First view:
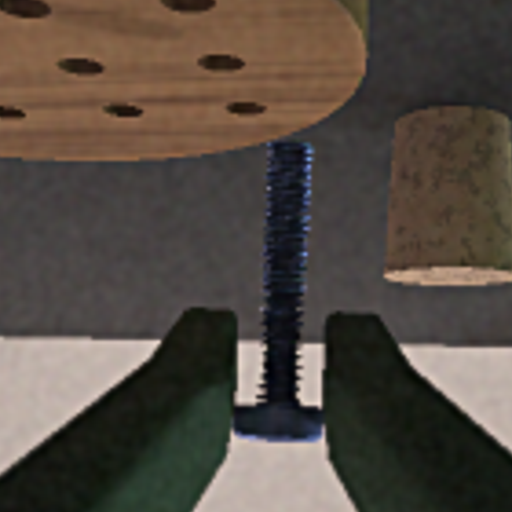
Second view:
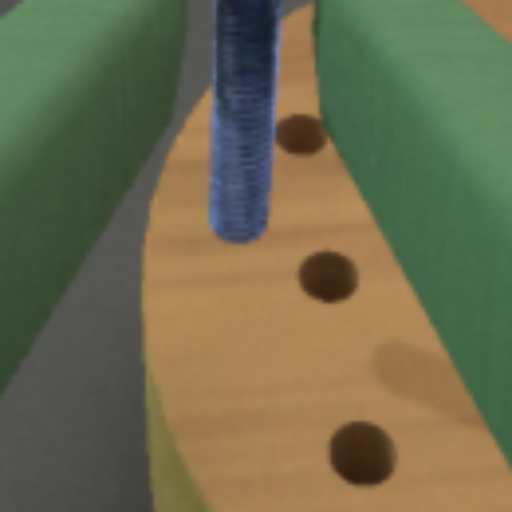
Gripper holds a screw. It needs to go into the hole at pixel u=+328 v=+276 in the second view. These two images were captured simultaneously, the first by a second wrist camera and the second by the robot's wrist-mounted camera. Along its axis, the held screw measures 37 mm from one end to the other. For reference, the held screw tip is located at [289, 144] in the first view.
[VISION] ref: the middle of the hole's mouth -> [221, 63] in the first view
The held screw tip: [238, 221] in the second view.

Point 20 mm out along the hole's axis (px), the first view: [215, 210]
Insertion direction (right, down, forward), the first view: [0.03, -0.99, 0.14]
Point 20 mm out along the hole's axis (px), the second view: [339, 145]
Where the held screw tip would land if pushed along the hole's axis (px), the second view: [237, 295]
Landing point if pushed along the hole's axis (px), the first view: [292, 57]
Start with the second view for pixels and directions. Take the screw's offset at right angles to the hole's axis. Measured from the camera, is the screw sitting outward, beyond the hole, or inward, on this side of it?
Inward
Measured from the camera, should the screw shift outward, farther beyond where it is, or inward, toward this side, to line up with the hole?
Outward
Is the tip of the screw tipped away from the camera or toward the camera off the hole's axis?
Toward
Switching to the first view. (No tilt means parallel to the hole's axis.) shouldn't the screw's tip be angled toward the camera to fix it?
no
